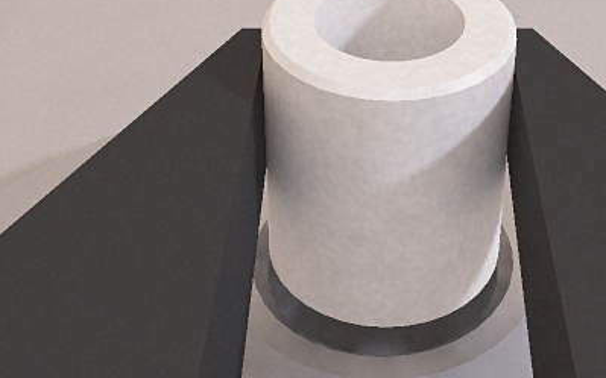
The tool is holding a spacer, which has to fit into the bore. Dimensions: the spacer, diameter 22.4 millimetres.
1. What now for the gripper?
It's lined up and straight, so guide it straight in.
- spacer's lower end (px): [383, 239]
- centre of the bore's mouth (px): [382, 253]
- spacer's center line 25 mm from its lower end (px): [389, 21]
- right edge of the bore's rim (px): [497, 253]
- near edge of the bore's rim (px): [382, 343]
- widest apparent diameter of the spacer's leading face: 229 px
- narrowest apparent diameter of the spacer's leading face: 160 px
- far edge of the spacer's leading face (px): [383, 165]
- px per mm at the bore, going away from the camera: 7.2
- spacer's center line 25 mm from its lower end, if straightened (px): [383, 21]
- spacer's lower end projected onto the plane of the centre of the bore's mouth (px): [383, 253]
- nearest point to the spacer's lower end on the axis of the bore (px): [382, 239]
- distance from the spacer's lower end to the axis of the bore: 0 mm
